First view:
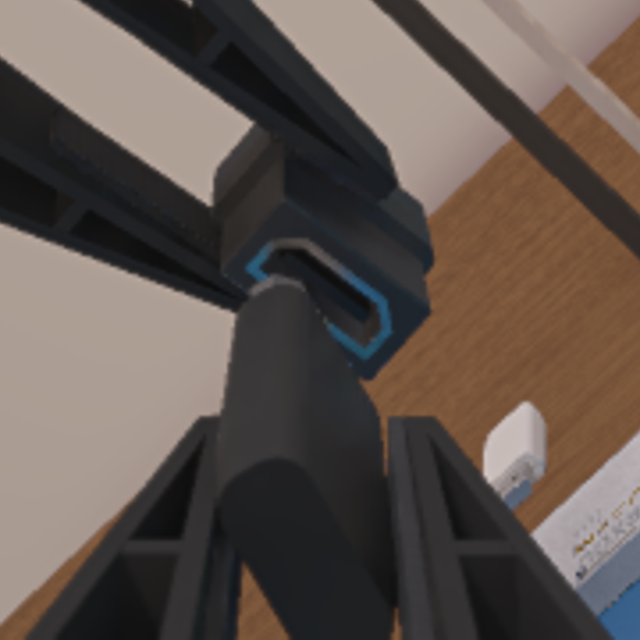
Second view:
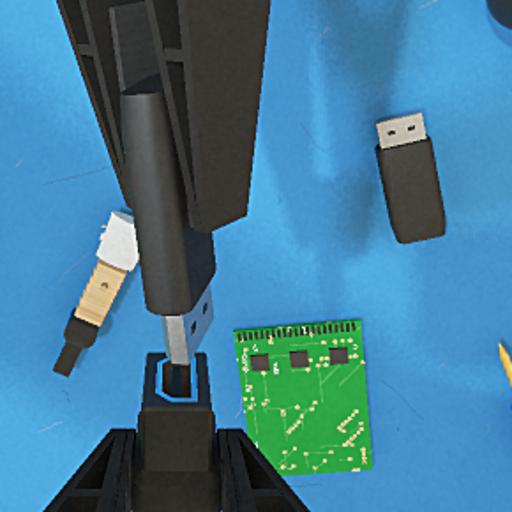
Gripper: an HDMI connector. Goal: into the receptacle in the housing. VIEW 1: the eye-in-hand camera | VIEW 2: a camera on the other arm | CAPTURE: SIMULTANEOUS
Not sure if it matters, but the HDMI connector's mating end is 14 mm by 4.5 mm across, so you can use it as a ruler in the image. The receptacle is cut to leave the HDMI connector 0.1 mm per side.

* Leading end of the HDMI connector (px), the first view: [308, 336]
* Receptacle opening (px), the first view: [326, 292]
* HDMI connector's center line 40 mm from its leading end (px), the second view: [159, 100]
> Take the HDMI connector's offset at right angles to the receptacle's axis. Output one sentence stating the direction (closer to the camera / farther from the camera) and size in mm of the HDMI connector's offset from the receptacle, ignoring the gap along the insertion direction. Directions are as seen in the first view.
The HDMI connector is 0.9 mm farther from the camera.
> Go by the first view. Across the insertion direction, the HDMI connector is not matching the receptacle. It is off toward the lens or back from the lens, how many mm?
Back from the lens, 0.9 mm.
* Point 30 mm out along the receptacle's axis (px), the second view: [176, 198]
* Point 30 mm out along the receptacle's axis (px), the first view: [337, 477]
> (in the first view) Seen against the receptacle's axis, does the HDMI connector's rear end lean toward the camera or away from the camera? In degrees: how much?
Toward, 9.9°
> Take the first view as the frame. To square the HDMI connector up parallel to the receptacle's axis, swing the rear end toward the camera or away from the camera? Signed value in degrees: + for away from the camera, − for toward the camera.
+9.9
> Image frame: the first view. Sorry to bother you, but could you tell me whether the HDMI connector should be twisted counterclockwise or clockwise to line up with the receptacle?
Counterclockwise
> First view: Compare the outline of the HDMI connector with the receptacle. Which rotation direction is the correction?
Counterclockwise
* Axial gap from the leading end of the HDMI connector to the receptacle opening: 6.7 mm
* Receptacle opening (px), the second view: [176, 377]
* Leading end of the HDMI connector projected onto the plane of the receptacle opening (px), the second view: [189, 379]
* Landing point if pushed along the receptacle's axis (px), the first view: [306, 301]
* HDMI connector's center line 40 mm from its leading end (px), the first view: [306, 547]
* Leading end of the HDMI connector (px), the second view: [189, 340]
